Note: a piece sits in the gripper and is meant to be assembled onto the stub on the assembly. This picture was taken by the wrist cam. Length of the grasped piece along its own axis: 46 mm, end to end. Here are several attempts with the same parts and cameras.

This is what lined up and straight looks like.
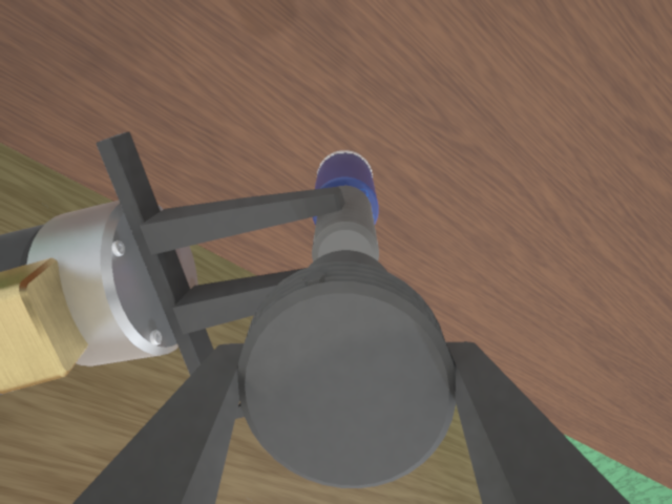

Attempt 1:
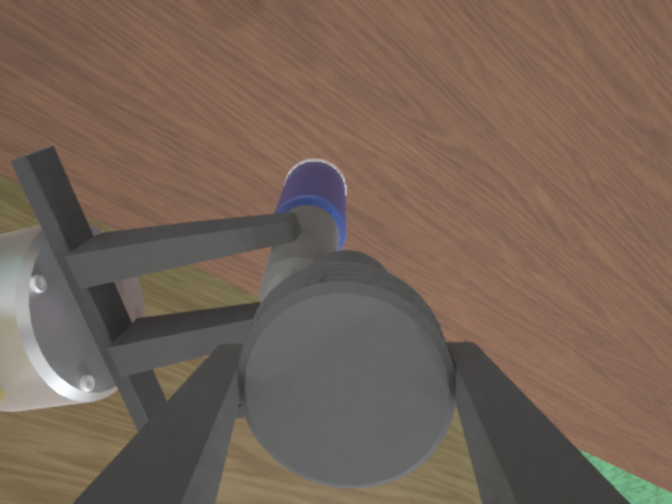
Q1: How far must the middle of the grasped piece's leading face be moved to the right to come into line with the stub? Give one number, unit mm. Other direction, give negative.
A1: -12
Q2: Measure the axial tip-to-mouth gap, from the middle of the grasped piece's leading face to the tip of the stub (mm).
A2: 0 mm

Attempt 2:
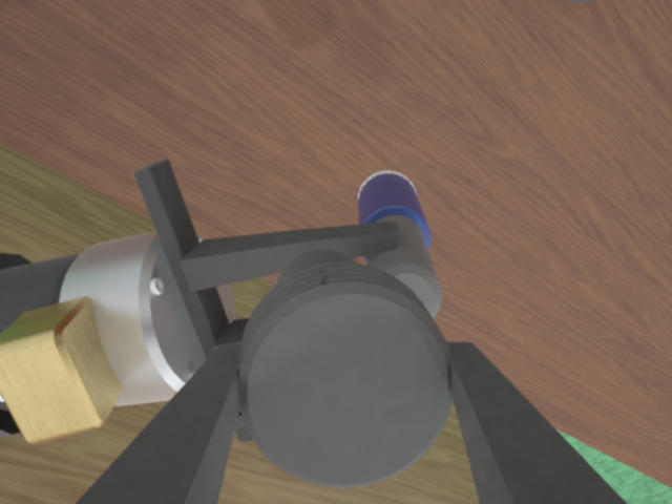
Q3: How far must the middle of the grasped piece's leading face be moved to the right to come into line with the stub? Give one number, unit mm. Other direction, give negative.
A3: 22
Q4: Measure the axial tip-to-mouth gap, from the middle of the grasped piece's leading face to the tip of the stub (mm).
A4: 12 mm

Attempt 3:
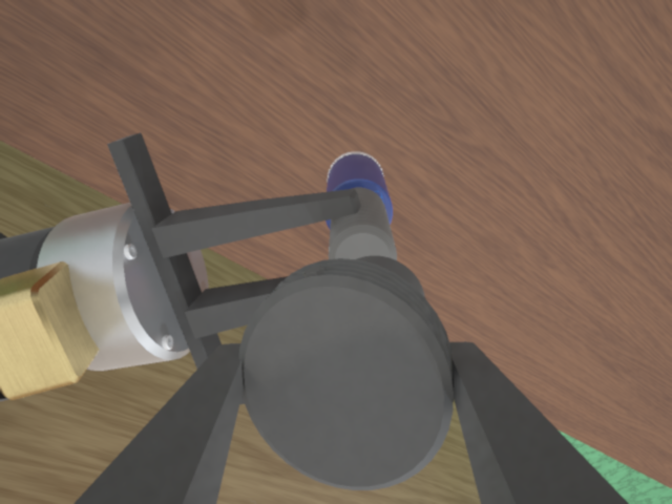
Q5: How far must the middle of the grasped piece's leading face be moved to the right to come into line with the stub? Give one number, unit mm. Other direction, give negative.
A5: -3
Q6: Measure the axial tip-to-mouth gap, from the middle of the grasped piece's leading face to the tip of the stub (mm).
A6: 27 mm

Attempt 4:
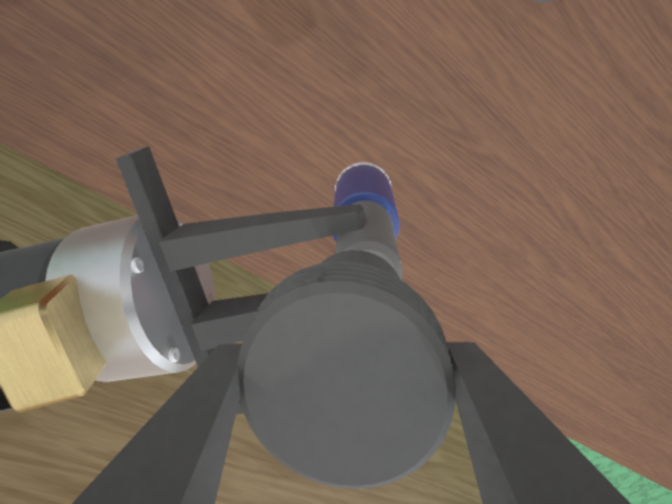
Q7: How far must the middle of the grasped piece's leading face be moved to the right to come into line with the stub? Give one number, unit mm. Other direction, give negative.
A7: 4
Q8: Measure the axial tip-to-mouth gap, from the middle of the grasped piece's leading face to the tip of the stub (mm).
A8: 25 mm
